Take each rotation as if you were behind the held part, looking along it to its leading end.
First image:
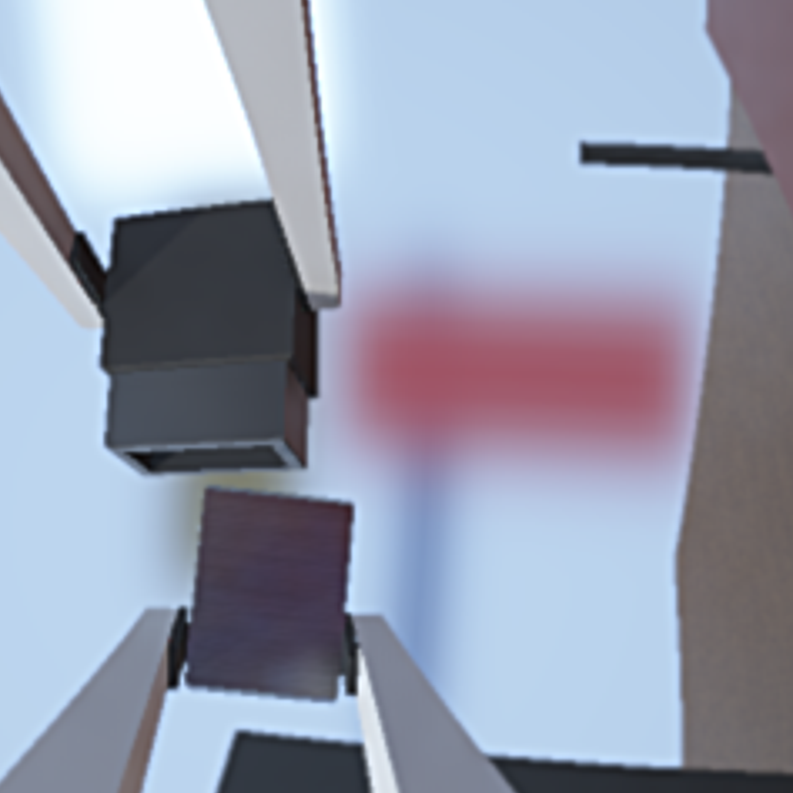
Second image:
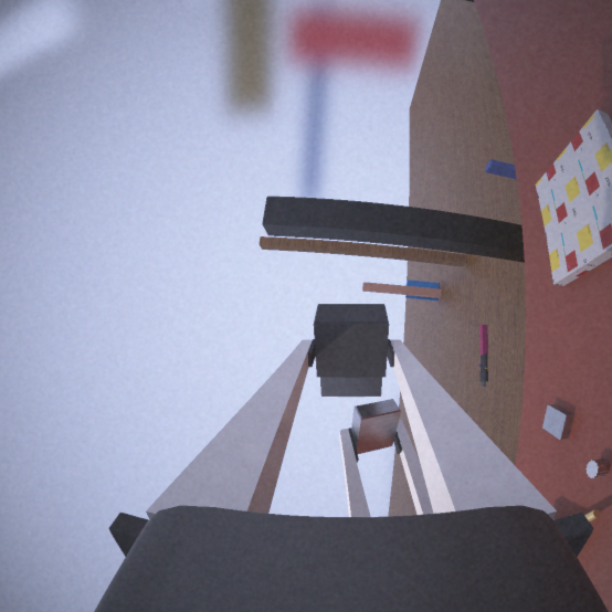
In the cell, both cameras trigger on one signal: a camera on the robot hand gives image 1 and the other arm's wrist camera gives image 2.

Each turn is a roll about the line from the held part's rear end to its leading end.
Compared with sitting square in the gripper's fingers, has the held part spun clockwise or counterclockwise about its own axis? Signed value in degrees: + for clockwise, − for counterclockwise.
5
